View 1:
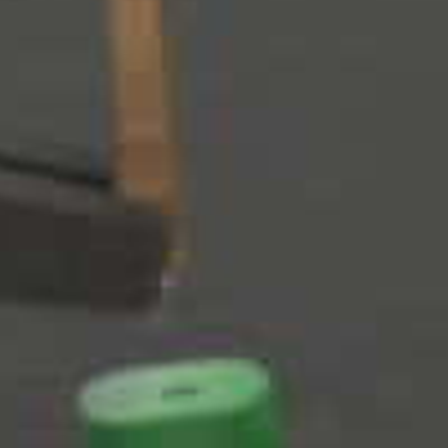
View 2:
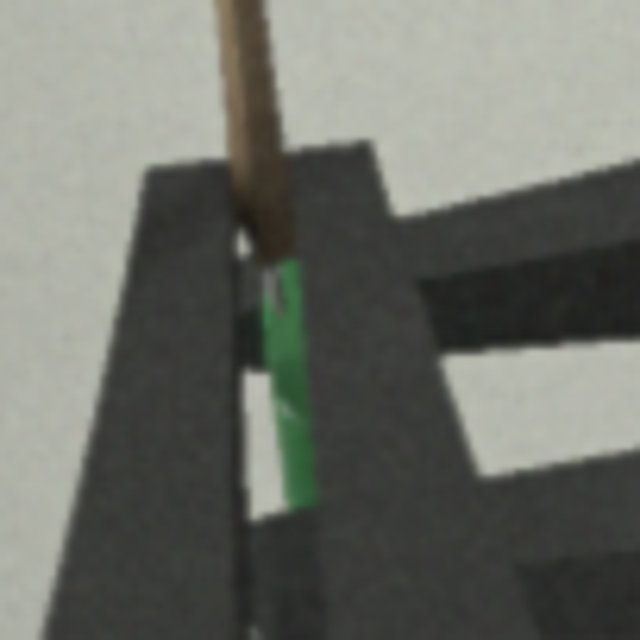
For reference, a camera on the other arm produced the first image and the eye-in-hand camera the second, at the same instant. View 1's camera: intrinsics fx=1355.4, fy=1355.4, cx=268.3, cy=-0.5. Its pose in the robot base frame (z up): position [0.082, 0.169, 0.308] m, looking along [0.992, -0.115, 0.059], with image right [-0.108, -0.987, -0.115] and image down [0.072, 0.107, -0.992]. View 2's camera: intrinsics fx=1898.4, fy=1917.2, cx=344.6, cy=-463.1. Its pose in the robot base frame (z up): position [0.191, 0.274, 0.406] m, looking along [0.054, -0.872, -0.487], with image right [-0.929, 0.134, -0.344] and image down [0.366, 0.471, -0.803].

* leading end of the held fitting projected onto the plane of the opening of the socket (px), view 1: (159, 370)
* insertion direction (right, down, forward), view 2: [0.06, 0.87, 0.48]
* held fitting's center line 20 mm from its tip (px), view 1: (141, 148)
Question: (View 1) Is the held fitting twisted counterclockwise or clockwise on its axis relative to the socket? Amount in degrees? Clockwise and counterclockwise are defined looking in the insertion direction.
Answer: Can't tell exactly from this view: somewhere between 10.0° counterclockwise and 43.0° counterclockwise. A closer look or another angle would help.
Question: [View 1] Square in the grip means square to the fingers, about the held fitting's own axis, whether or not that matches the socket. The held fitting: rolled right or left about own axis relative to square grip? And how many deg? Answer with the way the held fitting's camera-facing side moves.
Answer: Hard to tell from this view: probably between 2.0° right and 35.0° right. I'd look again from closer, or from another side.
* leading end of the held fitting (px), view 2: (274, 301)
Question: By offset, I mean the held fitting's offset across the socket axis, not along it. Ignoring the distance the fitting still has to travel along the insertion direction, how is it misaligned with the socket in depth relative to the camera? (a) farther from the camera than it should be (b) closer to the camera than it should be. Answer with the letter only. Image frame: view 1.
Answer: a
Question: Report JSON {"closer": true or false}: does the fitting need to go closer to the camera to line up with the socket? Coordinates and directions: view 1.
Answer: {"closer": true}
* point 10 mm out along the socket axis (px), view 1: (171, 301)
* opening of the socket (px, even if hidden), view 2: (337, 312)
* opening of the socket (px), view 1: (180, 391)
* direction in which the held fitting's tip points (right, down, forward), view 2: [0.07, 0.89, 0.46]
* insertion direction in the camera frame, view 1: [0.08, 0.97, 0.23]
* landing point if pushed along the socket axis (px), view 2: (279, 341)
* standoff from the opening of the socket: 5 mm
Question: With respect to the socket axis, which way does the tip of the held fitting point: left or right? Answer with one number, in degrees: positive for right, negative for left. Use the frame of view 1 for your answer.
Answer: -1.6
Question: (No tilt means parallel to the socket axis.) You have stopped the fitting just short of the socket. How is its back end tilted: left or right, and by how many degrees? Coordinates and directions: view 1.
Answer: Right, 1.6°
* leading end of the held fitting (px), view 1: (155, 329)
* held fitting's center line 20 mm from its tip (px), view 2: (253, 114)
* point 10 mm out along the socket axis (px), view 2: (328, 227)
